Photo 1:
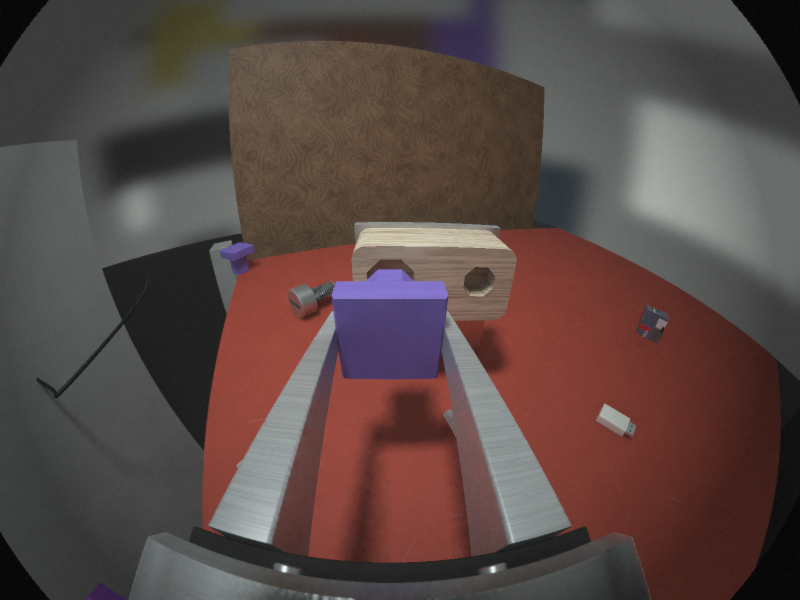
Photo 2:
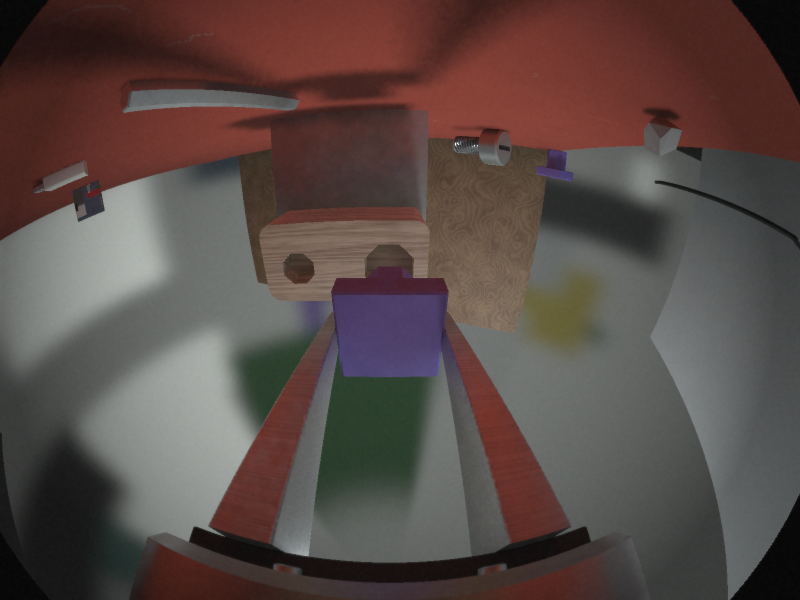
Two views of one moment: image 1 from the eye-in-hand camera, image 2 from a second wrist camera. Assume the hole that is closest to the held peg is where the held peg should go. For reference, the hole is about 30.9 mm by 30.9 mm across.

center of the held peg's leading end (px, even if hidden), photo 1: (389,293)
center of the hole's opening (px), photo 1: (390,281)
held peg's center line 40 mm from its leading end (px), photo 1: (389,335)
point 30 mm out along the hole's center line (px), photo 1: (390,305)
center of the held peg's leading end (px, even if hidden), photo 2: (389,290)
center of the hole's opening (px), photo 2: (389,267)
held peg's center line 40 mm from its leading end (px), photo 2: (389,332)
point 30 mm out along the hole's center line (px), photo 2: (389,289)
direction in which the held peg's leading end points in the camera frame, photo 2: [0.00, -0.49, 0.87]
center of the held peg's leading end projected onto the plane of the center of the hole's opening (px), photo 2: (389,273)
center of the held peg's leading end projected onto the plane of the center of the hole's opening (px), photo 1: (389,275)

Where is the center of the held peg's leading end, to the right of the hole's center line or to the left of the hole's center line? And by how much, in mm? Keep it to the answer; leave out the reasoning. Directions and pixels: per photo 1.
left, 0.5 mm

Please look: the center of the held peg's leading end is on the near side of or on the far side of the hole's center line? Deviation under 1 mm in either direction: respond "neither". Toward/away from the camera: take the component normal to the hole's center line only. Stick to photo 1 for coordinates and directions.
near side

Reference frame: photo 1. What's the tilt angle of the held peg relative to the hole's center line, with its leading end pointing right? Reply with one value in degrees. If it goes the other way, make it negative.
0
